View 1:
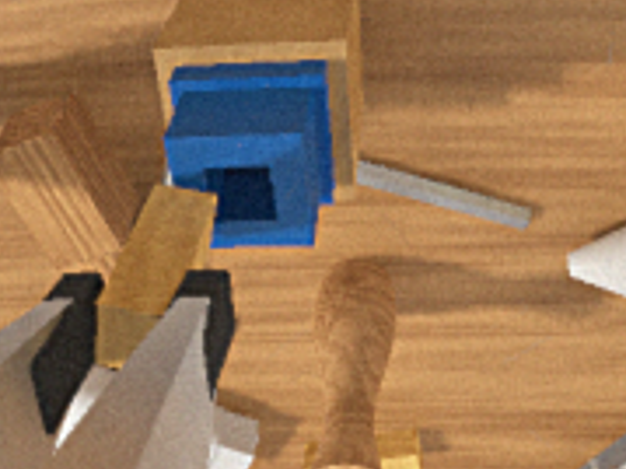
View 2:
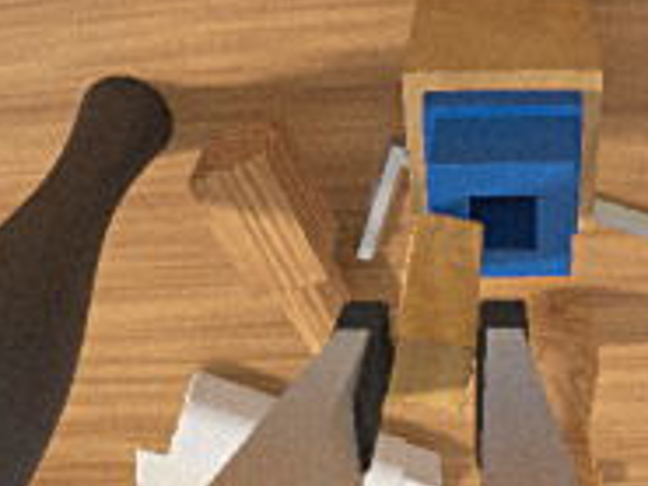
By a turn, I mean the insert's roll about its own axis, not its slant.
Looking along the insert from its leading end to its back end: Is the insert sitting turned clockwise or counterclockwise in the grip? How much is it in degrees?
Counterclockwise, 14 degrees
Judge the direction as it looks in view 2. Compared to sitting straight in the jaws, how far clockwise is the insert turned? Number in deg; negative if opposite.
+14
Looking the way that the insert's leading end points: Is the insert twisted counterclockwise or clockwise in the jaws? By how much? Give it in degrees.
Clockwise, 14 degrees
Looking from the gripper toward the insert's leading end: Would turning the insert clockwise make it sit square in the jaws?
No
